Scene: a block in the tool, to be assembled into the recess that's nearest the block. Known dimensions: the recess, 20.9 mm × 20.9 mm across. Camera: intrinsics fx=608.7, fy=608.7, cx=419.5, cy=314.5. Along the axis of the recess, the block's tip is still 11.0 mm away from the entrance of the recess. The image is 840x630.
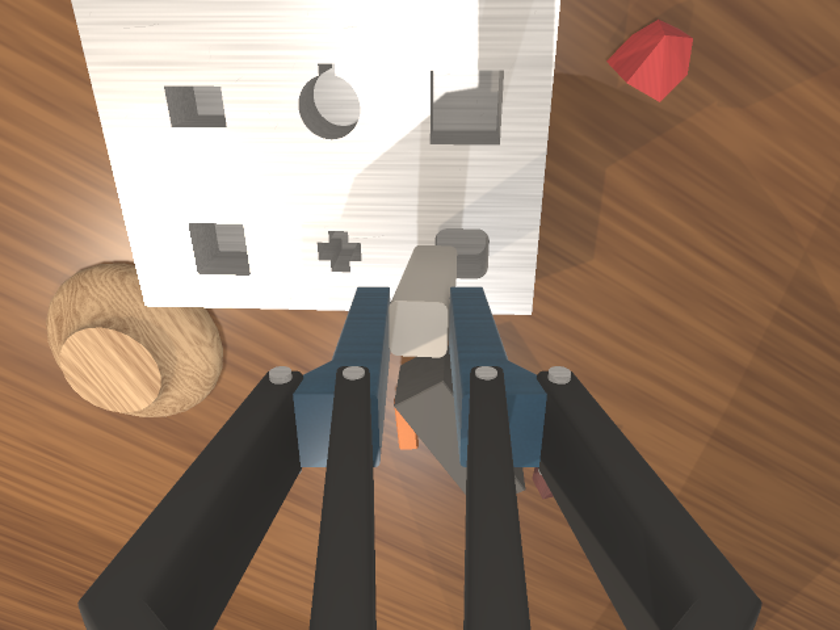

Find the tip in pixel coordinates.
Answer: [434, 266]
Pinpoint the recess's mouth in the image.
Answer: [461, 254]
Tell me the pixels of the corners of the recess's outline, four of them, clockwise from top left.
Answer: [435, 228], [489, 229], [487, 279], [434, 278]
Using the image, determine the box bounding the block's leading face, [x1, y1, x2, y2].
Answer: [413, 244, 457, 288]
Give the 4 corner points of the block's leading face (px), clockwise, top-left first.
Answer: [413, 244], [457, 246], [456, 288], [413, 286]
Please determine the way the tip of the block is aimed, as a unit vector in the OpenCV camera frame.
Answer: [0.09, -0.34, 0.94]
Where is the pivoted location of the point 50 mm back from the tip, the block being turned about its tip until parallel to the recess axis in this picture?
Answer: [428, 332]
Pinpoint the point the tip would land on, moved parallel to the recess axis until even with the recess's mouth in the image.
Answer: [435, 255]
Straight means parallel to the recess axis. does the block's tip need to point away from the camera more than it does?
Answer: no
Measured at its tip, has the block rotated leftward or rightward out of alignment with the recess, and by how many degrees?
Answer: Rightward, 2.2°
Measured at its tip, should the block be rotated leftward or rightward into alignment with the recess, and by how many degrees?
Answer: Leftward, 2.2°
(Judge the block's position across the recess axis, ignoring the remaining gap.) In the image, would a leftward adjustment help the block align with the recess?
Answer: No
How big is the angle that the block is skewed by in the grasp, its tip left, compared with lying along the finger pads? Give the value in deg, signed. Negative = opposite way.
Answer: -5.4
